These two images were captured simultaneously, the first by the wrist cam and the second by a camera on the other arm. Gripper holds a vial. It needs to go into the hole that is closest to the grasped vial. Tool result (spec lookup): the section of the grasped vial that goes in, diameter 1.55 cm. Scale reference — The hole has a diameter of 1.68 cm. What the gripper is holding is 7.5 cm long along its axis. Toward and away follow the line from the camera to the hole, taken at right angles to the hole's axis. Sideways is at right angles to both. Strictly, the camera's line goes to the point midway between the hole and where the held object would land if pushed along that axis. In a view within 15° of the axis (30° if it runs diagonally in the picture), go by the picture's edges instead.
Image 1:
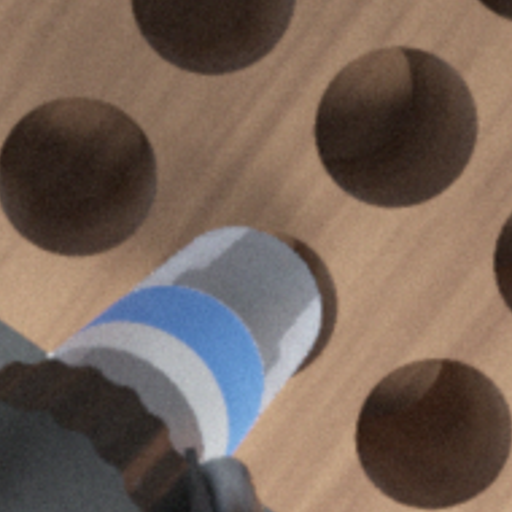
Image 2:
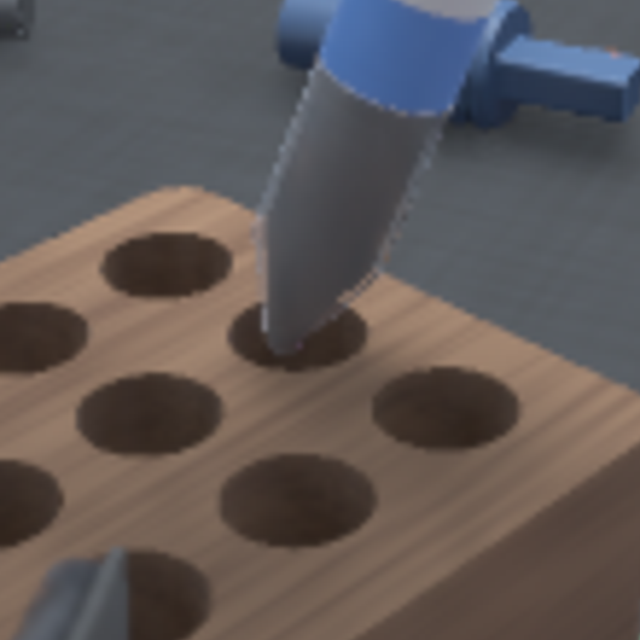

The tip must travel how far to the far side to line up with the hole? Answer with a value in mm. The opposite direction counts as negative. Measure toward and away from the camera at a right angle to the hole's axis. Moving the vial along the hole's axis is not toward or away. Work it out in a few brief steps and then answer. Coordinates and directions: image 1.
Image 1: tip at (273, 271), hole at (257, 307)
Image 2: tip at (279, 344), hole at (298, 332)
Let g be the gap along the axis, d the offset away from image 1's camera, and s the offset to the right in image 1
s ≈ 3.2 mm
In image 1 it looks -2.7 mm out along the axis: 0.27 g + 0.96 d - 0.03 s = -2.7
In image 2 it looks -1.3 mm out along the axis: 0.85 g + 0.51 d - 0.16 s = -1.3
Solving: g = 0.8 mm, d = -2.9 mm
Final answer: 2.9

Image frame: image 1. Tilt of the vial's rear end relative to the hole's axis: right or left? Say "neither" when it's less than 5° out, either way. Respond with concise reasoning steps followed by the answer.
Tip at (273, 271)
50 mm back along its center line: (124, 424)
If it were straight, that would be at (357, 420)
The difference has a component of 209.4 px left
At about 13.19 px/mm, that's 209.4 / 13.19 = 15.9 mm
Its rear end leans asin(15.9 / 50) = 19° that way, so its tip points right
Final answer: left

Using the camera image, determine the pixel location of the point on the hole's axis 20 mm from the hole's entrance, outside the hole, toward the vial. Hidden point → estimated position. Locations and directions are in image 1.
(282, 360)

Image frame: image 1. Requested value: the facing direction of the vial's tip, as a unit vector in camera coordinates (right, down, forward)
[0.35, -0.19, 0.92]

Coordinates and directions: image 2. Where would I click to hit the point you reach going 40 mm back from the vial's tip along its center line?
(397, 50)

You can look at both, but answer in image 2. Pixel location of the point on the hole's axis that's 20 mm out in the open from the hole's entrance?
(293, 182)

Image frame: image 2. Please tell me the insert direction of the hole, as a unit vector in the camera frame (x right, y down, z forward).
[0.00, 0.87, 0.49]

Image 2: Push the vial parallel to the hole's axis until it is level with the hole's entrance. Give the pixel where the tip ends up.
(280, 349)

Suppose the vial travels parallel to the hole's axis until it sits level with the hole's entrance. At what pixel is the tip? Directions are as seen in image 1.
(272, 270)
